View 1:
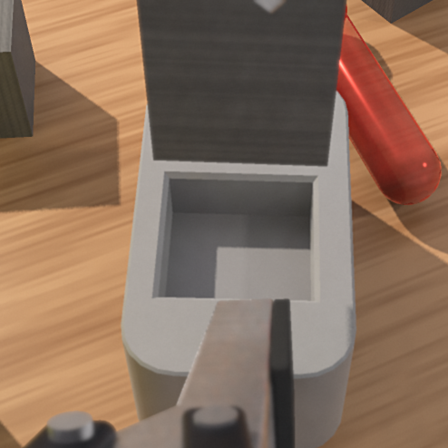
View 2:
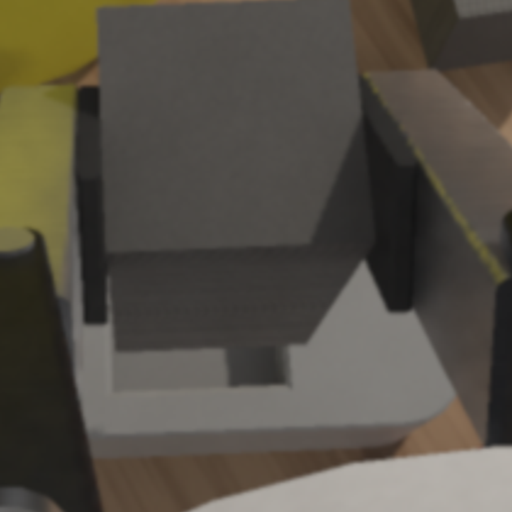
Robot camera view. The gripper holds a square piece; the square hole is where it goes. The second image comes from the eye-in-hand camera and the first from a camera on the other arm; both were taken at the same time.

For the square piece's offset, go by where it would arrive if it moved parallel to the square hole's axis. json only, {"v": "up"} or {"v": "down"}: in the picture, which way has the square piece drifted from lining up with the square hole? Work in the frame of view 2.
{"v": "down"}
